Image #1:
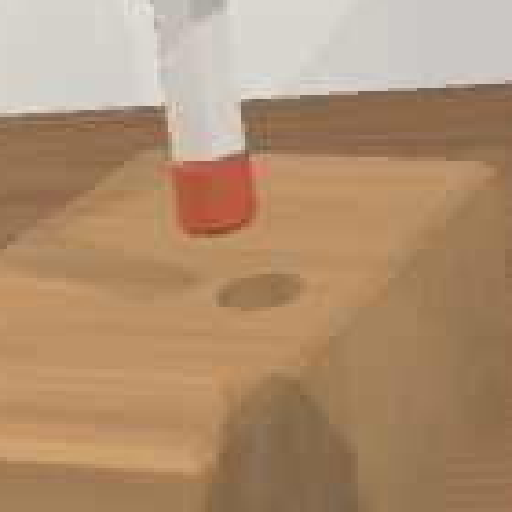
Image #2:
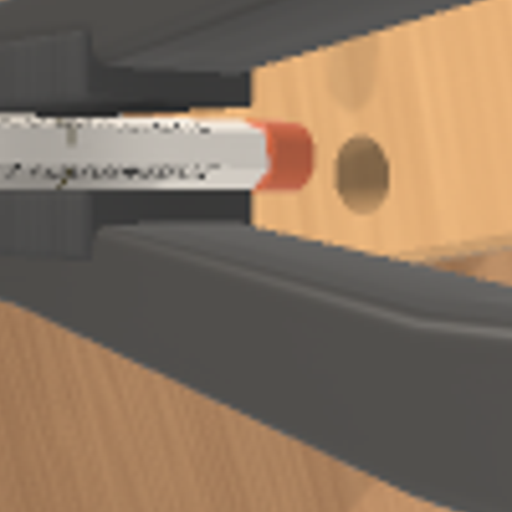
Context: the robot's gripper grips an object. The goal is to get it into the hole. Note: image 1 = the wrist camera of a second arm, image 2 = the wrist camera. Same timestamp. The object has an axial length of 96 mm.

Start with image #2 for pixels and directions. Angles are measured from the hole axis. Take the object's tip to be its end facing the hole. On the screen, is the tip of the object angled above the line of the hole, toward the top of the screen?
No
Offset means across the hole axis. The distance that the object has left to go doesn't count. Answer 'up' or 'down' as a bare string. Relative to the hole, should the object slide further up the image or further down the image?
down
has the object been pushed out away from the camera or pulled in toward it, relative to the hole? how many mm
pushed out away from the camera, 3.3 mm
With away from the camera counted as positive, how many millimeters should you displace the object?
-3.3 mm
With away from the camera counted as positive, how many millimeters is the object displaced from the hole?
3.3 mm
